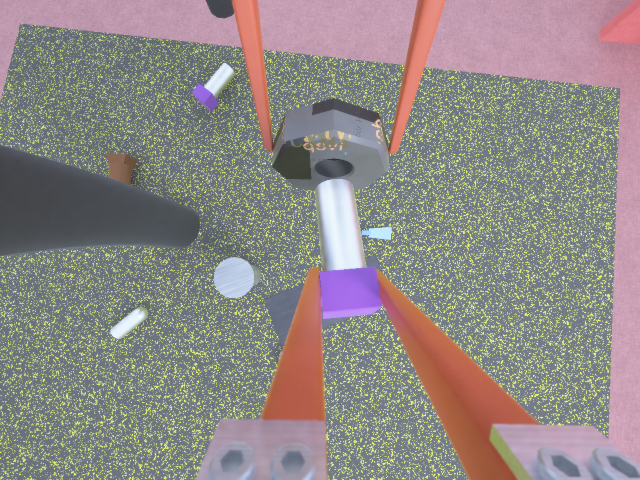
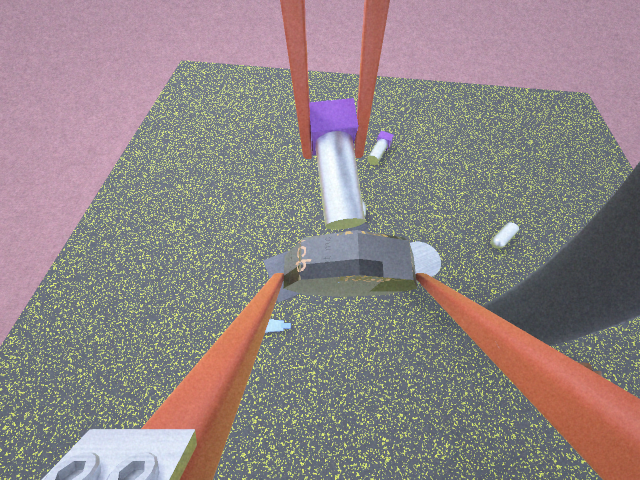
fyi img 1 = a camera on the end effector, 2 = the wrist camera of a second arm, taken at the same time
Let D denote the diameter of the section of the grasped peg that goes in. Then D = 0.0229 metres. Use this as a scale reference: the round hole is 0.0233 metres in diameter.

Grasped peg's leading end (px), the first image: [334, 190]
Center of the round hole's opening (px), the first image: [333, 170]
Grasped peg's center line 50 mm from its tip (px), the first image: [344, 272]
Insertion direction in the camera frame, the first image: [0.03, -0.97, 0.26]
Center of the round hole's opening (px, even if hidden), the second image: [346, 251]
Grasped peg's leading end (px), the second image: [345, 224]
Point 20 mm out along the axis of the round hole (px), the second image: [345, 218]
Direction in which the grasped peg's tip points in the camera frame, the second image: [0.12, 0.97, -0.20]
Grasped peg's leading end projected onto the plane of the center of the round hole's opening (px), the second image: [345, 249]
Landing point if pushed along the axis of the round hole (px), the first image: [334, 167]

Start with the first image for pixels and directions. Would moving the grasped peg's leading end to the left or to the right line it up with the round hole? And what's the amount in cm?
Left, 0.1 cm

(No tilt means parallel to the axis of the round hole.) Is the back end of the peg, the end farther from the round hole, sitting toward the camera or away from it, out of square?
Toward the camera

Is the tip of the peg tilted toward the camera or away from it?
away

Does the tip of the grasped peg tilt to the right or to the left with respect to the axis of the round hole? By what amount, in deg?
Left, 6.9 degrees

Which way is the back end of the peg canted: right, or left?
It's canted right.

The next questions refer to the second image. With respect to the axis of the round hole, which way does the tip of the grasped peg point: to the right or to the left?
Right

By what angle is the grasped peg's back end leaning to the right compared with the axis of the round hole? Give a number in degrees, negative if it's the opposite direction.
-5.8

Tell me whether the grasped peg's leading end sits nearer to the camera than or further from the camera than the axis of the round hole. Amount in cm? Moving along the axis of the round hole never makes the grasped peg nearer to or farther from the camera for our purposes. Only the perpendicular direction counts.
Nearer, 0.3 cm

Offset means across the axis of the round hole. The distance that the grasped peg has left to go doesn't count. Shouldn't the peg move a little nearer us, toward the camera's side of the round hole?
No
